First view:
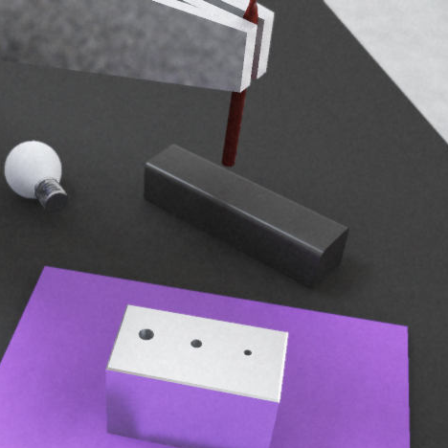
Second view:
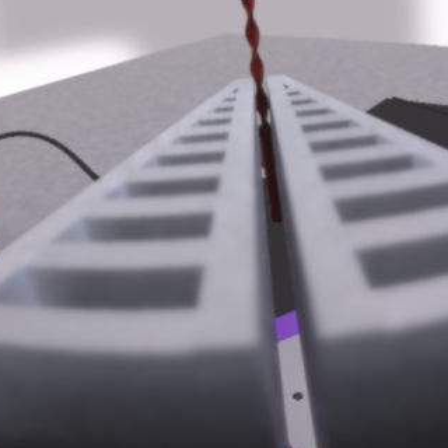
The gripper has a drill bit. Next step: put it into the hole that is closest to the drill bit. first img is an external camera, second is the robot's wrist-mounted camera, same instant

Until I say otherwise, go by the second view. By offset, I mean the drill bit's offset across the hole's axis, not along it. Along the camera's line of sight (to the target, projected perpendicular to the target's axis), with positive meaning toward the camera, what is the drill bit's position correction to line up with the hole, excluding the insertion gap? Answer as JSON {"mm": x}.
{"mm": 4}
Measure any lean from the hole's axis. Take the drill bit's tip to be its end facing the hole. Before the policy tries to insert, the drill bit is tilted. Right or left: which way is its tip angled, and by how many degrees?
Right, 2 degrees
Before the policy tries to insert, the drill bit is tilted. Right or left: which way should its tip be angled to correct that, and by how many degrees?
Left, 2 degrees
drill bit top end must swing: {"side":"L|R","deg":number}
{"side":"R","deg":2}
